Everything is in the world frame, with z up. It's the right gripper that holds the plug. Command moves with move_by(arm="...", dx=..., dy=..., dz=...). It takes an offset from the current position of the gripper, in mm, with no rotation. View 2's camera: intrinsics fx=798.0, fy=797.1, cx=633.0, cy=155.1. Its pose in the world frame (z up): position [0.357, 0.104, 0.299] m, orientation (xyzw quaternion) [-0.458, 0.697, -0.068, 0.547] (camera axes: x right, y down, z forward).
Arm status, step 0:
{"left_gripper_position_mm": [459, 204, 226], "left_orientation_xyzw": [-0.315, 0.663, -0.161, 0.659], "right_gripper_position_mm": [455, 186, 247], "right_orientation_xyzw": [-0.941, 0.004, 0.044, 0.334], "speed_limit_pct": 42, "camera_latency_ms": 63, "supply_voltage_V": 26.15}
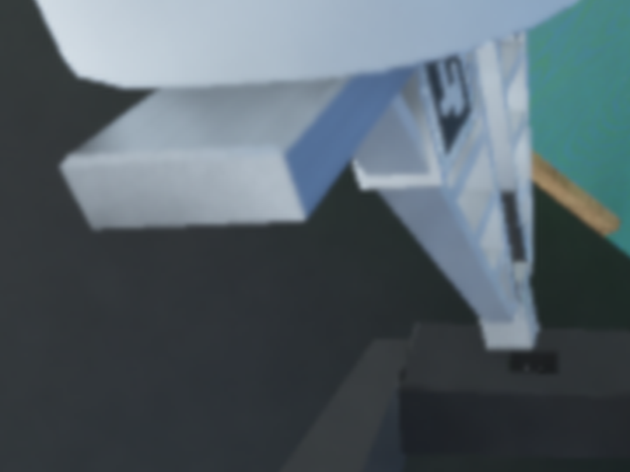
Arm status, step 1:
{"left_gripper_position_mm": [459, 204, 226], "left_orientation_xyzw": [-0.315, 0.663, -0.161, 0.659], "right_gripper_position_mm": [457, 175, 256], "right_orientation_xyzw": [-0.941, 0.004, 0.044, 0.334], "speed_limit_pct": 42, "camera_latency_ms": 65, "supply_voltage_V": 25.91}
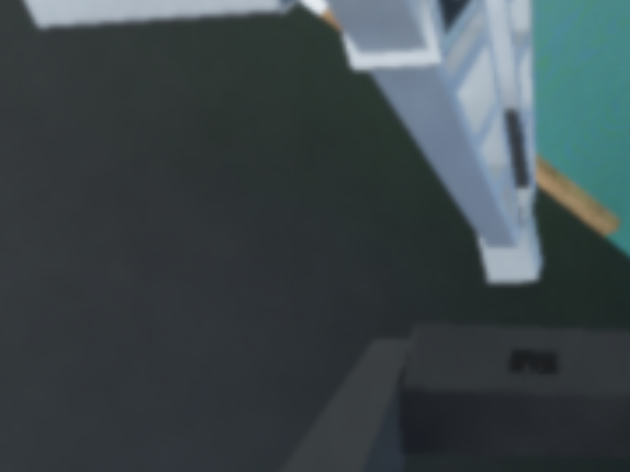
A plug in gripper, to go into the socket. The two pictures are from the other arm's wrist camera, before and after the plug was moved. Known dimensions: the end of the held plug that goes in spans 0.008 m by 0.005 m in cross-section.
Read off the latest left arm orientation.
[-0.315, 0.663, -0.161, 0.659]
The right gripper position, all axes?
[457, 175, 256]
